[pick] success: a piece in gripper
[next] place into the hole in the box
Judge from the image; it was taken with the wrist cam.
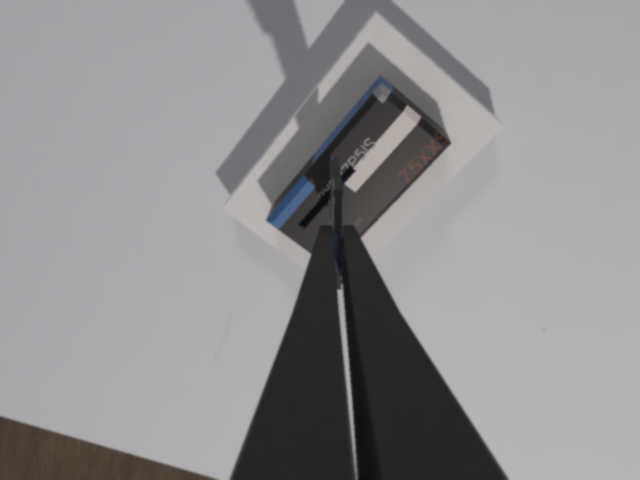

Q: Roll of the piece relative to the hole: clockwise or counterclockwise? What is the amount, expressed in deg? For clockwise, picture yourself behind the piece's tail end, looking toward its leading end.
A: 39° counterclockwise
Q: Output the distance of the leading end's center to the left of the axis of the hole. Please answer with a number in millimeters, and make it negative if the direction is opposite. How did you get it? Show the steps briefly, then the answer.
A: Leading end at x=334, y=200, hole at x=326, y=198
Gap along the axis ≈ 8.1 mm
Pushed straight in, it lands at x=335, y=189
Its miss has a component of 7.9 px right
Scale that way ≈ 3.45 px/mm
Offset = 7.9 / 3.45 = 2.3 mm
So: -2.3
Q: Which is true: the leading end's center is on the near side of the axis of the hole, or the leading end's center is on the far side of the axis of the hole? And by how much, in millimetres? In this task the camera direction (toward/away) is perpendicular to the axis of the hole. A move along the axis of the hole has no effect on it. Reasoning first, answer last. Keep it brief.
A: Leading end at x=334, y=200, hole at x=326, y=198
Gap along the axis ≈ 8.1 mm
Pushed straight in, it lands at x=335, y=189
Its miss has a component of 10.2 px to the near side
Scale that way ≈ 3.2 px/mm
Offset = 10.2 / 3.2 = 3.2 mm
So: 3.2 mm to the near side
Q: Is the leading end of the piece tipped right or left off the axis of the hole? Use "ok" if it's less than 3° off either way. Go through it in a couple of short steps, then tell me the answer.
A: Leading end at x=334, y=200
30 mm back along its center line: x=337, y=238
If it were straight, that would be at x=327, y=251
The difference has a component of 8.2 px right
At about 4.41 px/mm, that's 8.2 / 4.41 = 1.9 mm
Its tail end leans asin(1.9 / 30) = 4° that way, so its leading end points left
So: left
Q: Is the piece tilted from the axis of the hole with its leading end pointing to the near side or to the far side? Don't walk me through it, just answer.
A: far side
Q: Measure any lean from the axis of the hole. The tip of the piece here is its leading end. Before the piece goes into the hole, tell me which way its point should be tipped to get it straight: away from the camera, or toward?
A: Toward
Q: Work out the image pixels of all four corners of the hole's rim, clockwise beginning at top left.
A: x=349, y=165, x=356, y=170, x=304, y=229, x=297, y=224
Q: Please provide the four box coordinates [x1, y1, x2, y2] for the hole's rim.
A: [297, 165, 356, 229]
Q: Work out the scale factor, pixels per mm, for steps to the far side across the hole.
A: 3.2
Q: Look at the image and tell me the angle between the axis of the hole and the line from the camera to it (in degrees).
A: 23
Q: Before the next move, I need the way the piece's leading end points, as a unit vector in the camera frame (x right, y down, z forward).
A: [0.00, -0.35, 0.94]
